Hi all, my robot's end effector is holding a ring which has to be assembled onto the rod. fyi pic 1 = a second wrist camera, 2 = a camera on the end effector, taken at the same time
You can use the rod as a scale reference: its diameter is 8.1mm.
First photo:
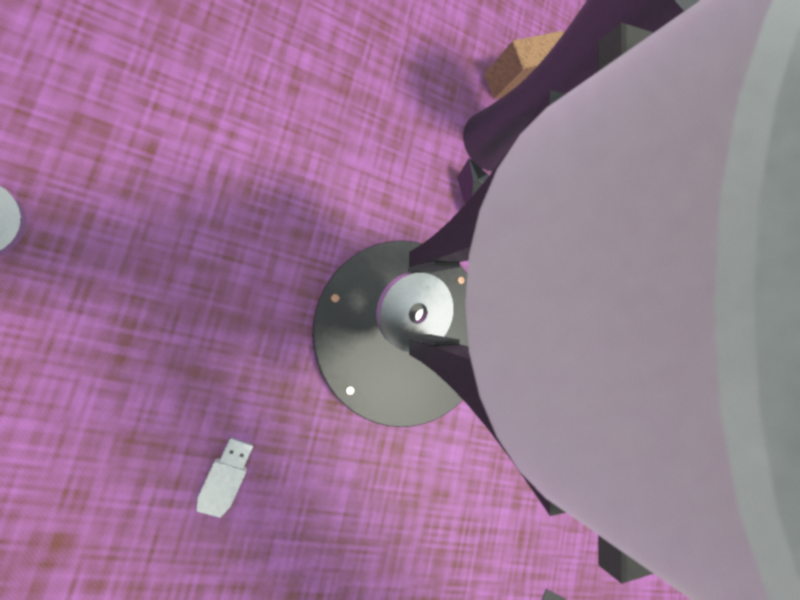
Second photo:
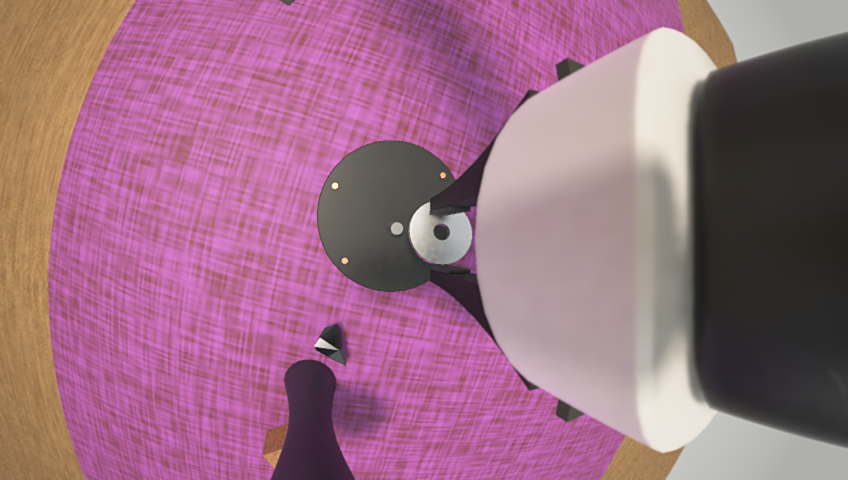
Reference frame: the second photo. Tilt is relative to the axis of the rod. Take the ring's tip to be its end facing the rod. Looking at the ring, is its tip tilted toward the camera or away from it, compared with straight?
away
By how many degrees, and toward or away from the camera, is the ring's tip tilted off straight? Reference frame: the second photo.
7 degrees, away from the camera.
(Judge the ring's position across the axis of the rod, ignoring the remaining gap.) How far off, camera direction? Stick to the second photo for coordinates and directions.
18 mm too far from the camera.
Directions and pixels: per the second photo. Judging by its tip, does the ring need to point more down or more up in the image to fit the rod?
up
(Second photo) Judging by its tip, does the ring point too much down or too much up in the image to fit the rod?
down
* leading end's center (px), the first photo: (413, 311)
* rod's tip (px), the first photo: (422, 316)
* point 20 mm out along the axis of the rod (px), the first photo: (438, 315)
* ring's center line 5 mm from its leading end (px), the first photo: (418, 313)
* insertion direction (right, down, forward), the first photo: [-0.33, 0.07, 0.94]
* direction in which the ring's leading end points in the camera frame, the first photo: [-0.41, -0.18, 0.89]
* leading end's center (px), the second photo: (439, 233)
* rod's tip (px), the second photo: (397, 228)
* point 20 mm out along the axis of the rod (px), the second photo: (405, 229)
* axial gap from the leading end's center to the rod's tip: 31 mm
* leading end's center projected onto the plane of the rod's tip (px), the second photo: (422, 231)
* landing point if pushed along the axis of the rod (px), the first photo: (392, 314)
